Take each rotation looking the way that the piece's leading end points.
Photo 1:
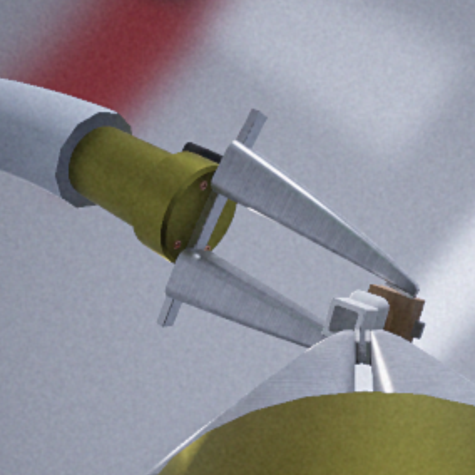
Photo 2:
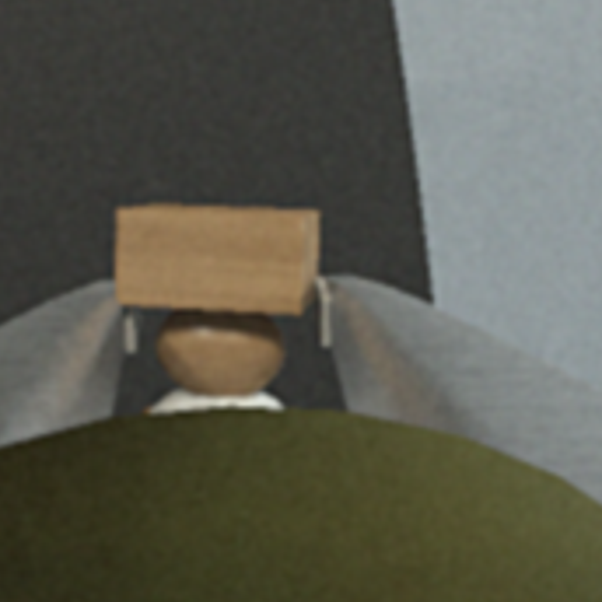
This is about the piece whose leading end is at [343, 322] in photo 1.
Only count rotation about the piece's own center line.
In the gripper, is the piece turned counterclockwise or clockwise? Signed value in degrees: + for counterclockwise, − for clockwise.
-10
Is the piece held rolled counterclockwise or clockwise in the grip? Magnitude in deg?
10 deg clockwise
